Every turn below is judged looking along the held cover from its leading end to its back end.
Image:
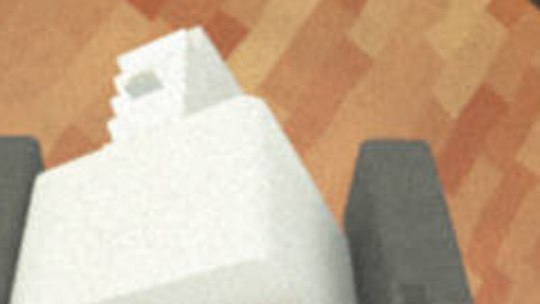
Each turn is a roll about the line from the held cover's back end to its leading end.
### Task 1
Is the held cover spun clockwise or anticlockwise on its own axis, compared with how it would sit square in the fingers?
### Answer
Clockwise
